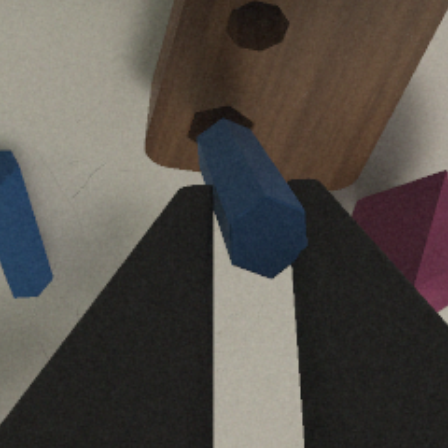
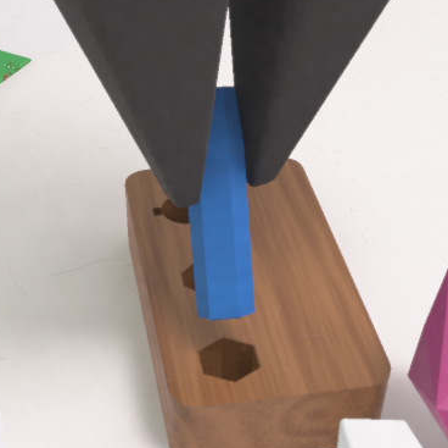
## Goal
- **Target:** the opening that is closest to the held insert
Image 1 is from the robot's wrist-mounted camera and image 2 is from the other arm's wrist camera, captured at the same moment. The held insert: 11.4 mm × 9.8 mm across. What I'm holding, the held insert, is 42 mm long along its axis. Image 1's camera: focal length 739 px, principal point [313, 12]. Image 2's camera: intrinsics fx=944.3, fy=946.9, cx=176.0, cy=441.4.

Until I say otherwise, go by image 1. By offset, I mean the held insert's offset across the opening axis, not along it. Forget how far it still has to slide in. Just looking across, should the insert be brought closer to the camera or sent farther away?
farther away
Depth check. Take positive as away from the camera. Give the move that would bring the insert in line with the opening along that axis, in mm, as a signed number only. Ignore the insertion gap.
+3.7
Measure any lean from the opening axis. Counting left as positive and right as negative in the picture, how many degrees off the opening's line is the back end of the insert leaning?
-7°
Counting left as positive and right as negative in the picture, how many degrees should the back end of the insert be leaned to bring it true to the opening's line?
7°
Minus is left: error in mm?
0.9 mm
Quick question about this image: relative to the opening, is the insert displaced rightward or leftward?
It's displaced rightward.
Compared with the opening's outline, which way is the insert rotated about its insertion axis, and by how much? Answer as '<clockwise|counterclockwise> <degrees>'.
counterclockwise 17
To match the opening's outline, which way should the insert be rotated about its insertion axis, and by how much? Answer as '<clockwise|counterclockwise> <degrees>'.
clockwise 17
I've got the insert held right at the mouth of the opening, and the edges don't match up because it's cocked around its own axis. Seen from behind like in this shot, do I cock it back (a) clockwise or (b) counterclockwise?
a
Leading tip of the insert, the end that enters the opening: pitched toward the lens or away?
Away
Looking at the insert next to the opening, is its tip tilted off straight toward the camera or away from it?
Its tip is tilted off away from the camera.
